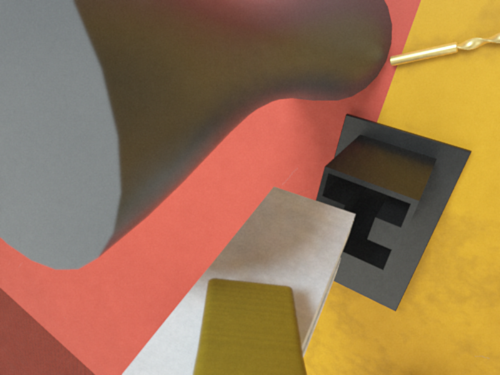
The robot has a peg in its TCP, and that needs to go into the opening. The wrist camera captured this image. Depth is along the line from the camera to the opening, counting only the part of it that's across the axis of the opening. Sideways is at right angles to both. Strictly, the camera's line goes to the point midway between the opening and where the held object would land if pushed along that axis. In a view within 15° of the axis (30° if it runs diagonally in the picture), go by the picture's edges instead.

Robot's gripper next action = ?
Swing the peg's tail end 7° left and 3° closer to the camera, pivoting on its tip. Shift the peg 12.4 mm right and 7.4 mm closer to the camera. Then slide it straight in.
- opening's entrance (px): (356, 222)
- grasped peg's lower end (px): (305, 232)
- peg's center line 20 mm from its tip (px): (286, 266)
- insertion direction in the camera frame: [0.51, -0.37, 0.77]
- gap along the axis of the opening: 14.6 mm
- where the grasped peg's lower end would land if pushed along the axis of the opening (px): (320, 215)
